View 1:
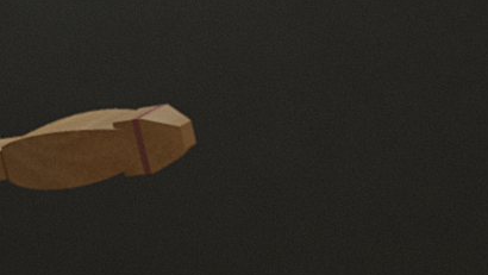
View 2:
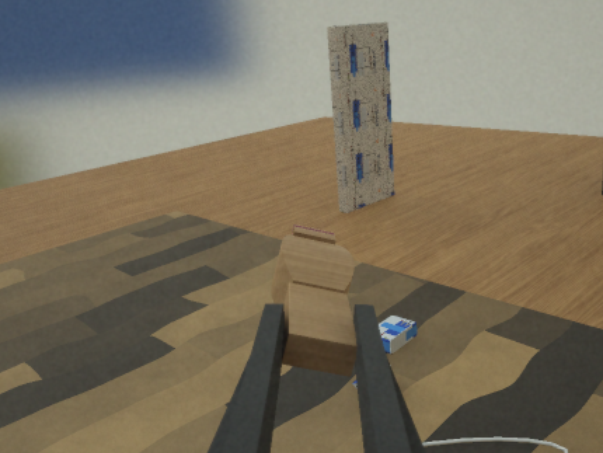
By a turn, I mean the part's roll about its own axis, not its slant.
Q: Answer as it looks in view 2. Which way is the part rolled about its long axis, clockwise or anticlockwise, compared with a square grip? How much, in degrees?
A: clockwise, 13°
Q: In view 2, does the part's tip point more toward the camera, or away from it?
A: away
